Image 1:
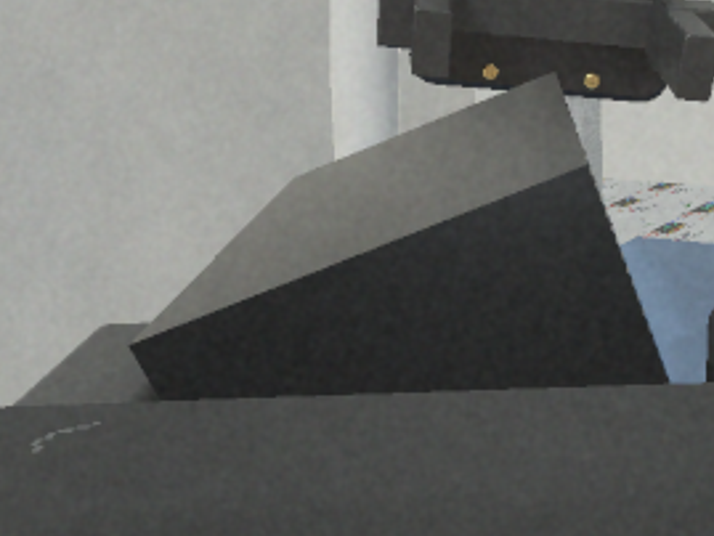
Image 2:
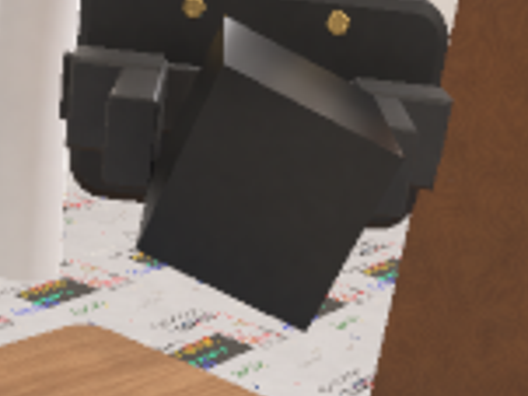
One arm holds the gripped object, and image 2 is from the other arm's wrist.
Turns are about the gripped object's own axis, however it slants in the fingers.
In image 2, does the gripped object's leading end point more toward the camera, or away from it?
toward
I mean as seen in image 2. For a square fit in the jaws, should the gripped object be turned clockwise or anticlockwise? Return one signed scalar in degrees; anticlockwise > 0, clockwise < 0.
+20
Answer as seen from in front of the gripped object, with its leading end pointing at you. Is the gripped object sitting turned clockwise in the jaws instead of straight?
yes
